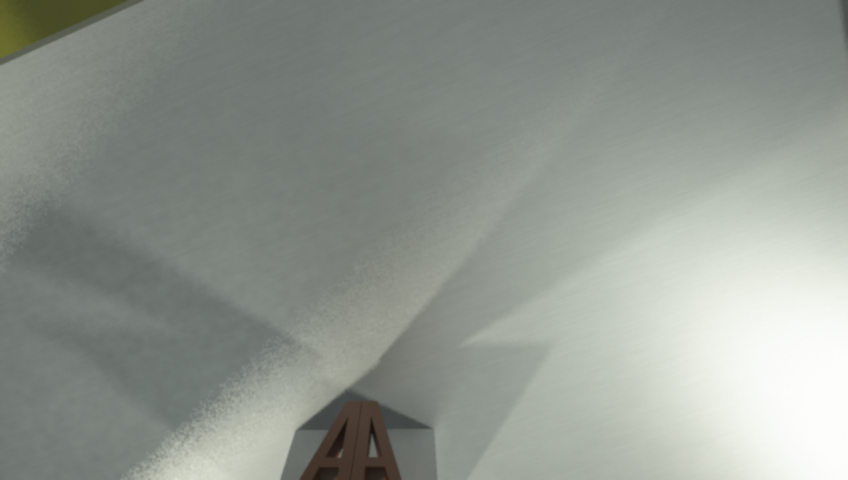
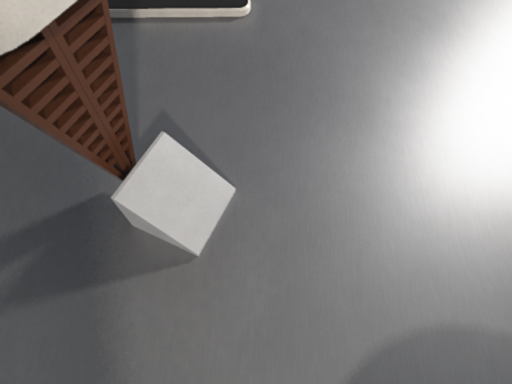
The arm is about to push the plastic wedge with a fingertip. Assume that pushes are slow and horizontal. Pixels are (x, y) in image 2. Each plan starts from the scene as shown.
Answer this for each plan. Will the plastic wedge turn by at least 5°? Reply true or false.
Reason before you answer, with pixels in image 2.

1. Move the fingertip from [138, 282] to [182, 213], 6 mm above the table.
Center of mass: [172, 194]
Looking along the push, its line passes 9 mm right of the center of mass.
Pushing on the right turns it counterclockwise.
Answer: true

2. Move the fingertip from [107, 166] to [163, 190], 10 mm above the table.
Center of mass: [172, 194]
Looking along the push, its line passes 1 mm left of the center of mass.
That leaves almost no lever to turn it.
Answer: false

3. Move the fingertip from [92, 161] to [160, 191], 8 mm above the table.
Center of mass: [172, 194]
The line of the push goes through the center of mass.
That leaves almost no lever to turn it.
Answer: false

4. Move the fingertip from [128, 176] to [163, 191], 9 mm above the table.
Center of mass: [172, 194]
Looking along the push, its line passes 1 mm left of the center of mass.
That leaves almost no lever to turn it.
Answer: false

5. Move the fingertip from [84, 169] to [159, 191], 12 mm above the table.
Center of mass: [172, 194]
The line of the push goes through the center of mass.
That leaves almost no lever to turn it.
Answer: false
